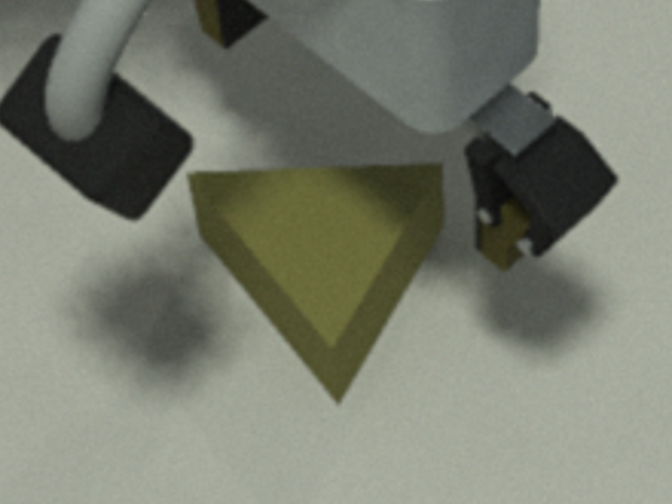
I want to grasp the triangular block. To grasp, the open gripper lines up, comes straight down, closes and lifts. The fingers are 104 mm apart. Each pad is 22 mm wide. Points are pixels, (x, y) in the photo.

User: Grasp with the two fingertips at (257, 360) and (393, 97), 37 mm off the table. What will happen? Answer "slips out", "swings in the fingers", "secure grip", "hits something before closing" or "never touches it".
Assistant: never touches it
